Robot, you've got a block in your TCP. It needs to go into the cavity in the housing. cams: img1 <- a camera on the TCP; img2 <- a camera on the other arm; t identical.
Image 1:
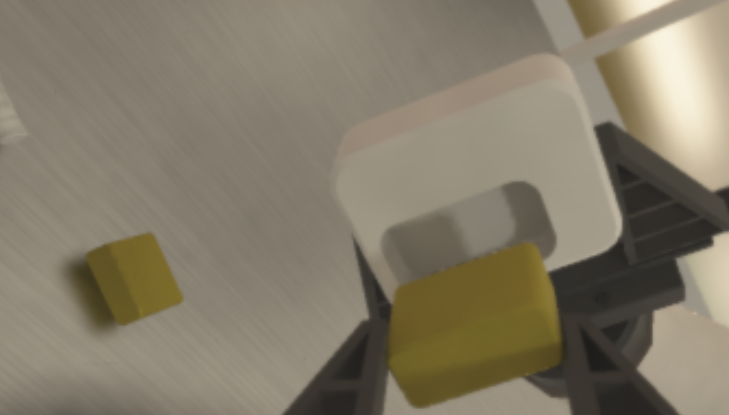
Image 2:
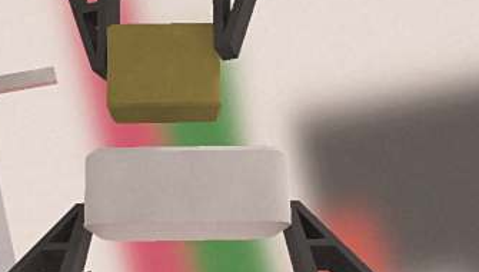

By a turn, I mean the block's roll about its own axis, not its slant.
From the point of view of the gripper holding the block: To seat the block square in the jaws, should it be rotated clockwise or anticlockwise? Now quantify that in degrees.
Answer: 20.3 degrees clockwise
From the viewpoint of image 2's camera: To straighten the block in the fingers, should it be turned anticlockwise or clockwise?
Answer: anticlockwise
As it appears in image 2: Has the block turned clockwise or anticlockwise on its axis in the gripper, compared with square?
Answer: clockwise
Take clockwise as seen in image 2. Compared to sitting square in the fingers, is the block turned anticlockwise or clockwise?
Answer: clockwise
